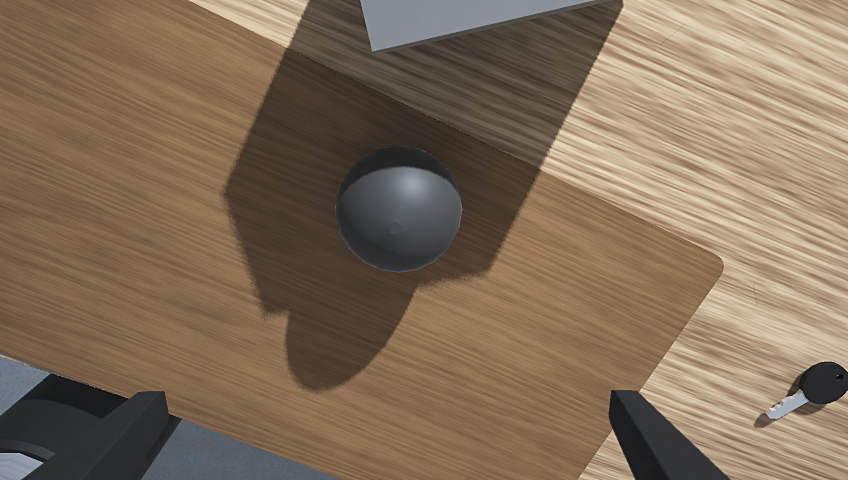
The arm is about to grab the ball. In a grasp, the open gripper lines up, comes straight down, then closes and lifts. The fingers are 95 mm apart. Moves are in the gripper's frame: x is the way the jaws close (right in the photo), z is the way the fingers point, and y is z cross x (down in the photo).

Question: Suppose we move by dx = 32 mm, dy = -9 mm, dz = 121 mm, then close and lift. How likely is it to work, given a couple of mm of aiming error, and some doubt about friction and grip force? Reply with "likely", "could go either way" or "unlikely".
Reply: unlikely
